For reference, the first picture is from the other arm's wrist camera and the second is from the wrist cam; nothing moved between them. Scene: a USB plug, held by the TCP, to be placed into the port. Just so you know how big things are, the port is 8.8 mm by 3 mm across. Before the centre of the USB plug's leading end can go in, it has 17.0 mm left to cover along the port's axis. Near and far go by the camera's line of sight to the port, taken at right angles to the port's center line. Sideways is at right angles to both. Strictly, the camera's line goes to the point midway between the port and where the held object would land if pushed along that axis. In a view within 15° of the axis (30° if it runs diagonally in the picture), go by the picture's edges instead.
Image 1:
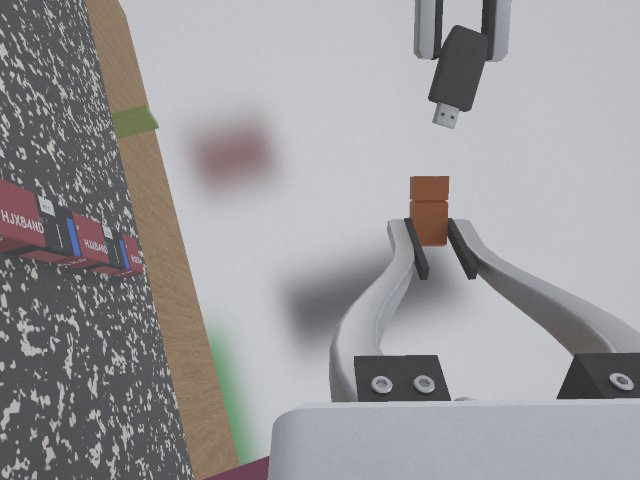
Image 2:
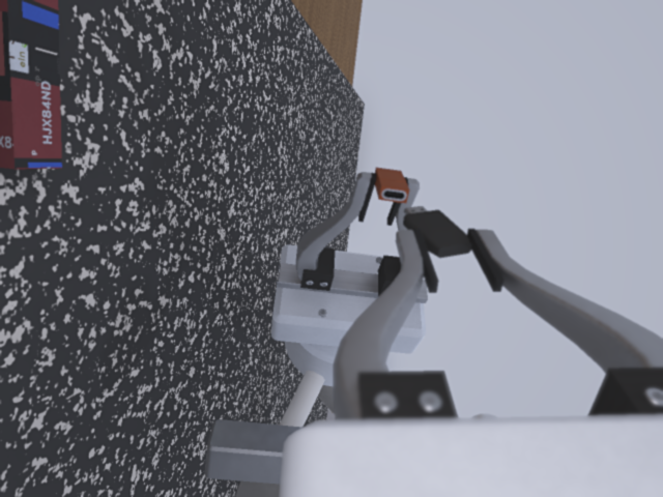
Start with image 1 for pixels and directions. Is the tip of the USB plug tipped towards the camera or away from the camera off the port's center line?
Towards
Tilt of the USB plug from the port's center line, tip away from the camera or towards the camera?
Towards
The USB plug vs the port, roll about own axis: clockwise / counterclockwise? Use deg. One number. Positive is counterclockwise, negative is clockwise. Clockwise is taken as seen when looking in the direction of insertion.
9
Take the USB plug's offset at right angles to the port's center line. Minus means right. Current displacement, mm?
-4.0 mm
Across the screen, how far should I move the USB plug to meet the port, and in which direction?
4.0 mm to the left
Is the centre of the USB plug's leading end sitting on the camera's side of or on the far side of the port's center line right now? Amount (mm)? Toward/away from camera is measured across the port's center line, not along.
Far side, 3.1 mm
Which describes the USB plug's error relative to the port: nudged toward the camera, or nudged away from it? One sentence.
It's nudged away from the camera.
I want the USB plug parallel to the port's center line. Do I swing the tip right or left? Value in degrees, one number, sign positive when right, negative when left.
14
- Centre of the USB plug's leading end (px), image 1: (443, 125)
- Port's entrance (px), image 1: (429, 176)
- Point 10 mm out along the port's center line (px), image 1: (430, 146)
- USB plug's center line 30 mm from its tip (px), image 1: (468, 37)
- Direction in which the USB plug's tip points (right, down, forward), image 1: [-0.26, 0.96, 0.11]
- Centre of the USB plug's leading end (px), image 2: (413, 209)
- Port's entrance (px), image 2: (394, 194)
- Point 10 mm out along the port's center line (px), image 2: (397, 204)
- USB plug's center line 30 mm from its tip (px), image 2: (452, 248)
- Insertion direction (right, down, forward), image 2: [-0.03, -0.49, 0.87]
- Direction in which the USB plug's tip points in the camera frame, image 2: [-0.29, -0.48, 0.83]
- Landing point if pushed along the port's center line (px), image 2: (406, 192)
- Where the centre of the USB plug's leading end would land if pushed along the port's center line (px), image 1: (441, 176)
